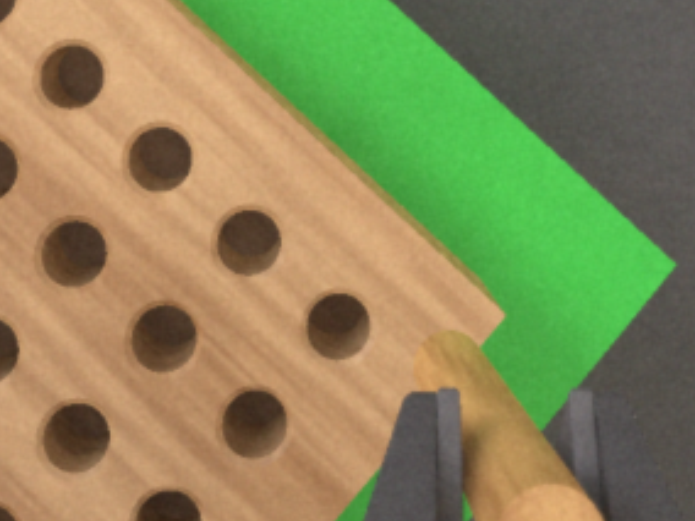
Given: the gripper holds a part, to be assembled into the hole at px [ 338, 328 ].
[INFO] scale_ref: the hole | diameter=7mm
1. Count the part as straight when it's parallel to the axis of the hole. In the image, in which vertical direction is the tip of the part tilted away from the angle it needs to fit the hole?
Down

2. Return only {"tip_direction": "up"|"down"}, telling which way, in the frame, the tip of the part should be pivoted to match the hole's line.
{"tip_direction": "up"}

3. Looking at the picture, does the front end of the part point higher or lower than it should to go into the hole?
lower

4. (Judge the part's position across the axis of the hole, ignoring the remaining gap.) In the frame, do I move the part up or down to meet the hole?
down

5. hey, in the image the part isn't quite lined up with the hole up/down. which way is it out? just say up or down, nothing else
up

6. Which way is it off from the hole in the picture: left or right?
Right
